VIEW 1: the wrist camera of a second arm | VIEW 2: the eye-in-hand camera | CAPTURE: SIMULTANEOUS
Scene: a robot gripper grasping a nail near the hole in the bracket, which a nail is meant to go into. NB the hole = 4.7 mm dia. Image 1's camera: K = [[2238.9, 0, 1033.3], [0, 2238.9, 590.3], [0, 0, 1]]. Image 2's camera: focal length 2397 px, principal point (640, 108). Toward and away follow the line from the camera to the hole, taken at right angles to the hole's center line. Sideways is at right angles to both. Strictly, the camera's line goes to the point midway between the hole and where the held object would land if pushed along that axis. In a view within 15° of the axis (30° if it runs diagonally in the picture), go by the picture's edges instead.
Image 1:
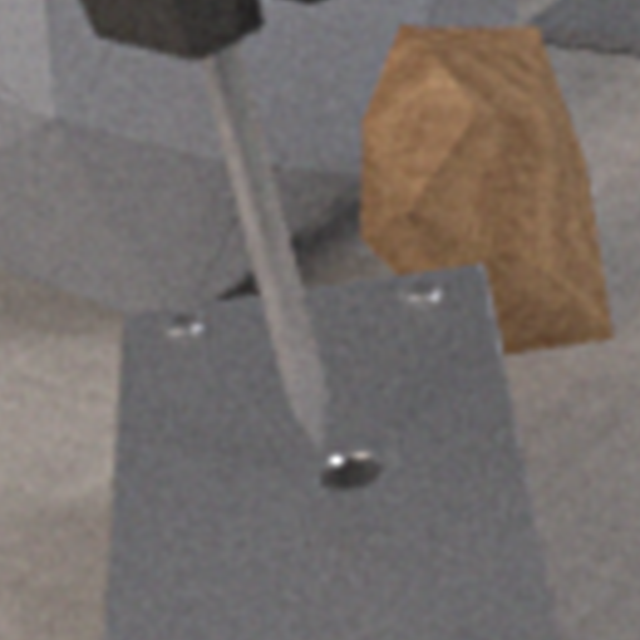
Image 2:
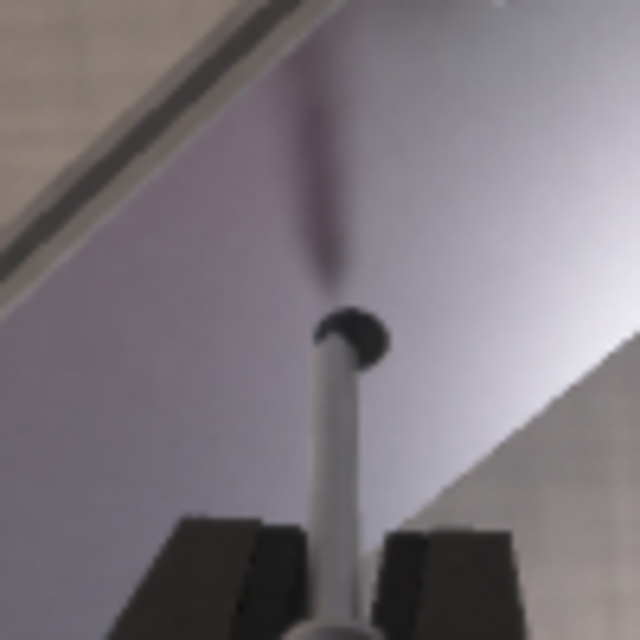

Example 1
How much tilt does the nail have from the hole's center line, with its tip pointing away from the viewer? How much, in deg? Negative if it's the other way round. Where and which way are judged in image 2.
12
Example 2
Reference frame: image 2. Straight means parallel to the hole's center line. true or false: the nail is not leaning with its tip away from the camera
false
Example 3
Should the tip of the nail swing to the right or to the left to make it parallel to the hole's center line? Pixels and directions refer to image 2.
Right
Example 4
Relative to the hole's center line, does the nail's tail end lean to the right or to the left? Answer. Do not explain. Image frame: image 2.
Right
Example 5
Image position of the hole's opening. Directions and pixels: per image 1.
(351, 471)
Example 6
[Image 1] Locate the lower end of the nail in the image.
(322, 450)
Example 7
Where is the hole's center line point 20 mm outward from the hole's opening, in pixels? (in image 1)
(298, 235)
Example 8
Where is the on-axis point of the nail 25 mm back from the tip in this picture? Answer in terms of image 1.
(237, 123)
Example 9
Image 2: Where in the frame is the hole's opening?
(352, 341)
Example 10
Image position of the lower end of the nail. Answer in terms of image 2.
(333, 335)
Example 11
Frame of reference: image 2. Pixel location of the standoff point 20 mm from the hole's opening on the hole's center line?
(312, 514)
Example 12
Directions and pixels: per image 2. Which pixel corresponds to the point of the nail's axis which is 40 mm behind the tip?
(333, 615)
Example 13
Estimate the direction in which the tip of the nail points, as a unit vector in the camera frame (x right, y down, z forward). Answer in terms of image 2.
[-0.12, -0.26, 0.96]
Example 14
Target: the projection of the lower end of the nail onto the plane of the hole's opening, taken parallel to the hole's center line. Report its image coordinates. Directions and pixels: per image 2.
(337, 320)
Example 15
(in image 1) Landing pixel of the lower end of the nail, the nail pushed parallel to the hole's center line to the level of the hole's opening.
(327, 472)
